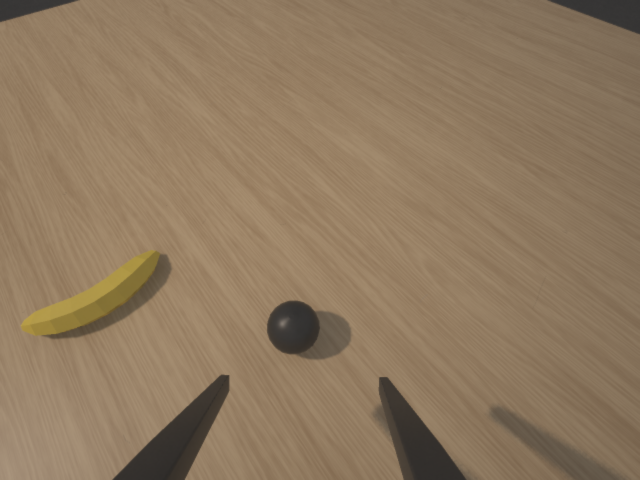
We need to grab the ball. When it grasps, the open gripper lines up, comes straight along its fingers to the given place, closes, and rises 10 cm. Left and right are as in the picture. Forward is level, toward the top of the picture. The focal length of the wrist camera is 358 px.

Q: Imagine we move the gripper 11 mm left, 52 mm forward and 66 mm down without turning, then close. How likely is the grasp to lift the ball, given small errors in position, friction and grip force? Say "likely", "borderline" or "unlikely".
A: borderline
